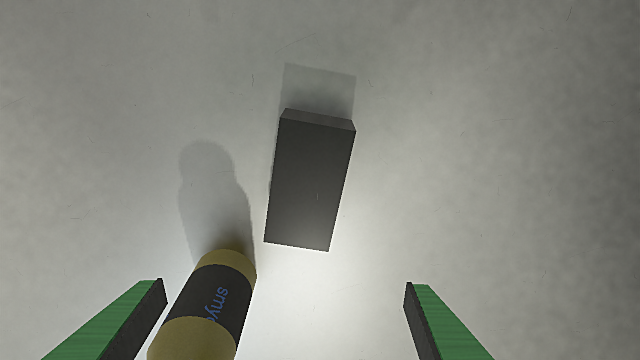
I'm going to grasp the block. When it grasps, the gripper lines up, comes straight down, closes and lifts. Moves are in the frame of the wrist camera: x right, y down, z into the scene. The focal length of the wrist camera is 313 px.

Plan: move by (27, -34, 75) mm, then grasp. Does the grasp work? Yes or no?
No

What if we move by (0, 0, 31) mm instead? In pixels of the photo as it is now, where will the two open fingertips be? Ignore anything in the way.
(204, 263) and (383, 265)

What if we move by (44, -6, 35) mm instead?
(313, 245) and (487, 248)
